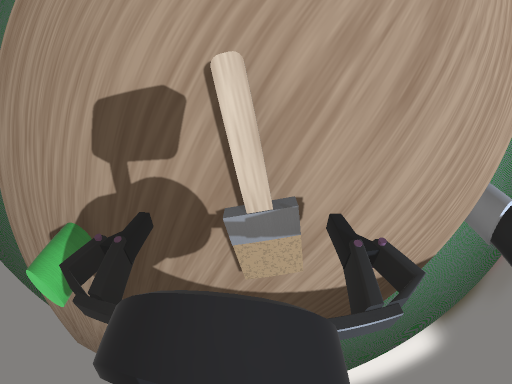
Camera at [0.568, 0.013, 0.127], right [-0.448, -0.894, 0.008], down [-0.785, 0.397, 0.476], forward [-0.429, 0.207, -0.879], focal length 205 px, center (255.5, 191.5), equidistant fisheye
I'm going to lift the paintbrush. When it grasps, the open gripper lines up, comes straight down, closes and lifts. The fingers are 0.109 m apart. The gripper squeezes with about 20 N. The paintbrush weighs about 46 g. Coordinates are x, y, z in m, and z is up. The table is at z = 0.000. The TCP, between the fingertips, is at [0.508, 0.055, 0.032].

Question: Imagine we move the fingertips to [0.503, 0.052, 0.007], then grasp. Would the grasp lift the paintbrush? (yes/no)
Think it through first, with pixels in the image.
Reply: Open fingertips: [172, 203] and [323, 204]
Their height above the table: 0.007 m
Way in: clear.
The fingers overlap it by 0.006 m from their tips.
Width at the pads: 0.045 m
Once gripped, the pads press on it about 10° from head-on.
Weight: about 46 g
Center of mass: [260, 211], 0.006 m horizontally from the middle of where it's gripped
The pads can hold that.
Answer: yes

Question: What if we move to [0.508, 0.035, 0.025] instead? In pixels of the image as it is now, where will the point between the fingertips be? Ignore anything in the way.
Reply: [266, 203]

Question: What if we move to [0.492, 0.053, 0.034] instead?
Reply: [251, 241]

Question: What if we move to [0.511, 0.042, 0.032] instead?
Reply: [253, 210]
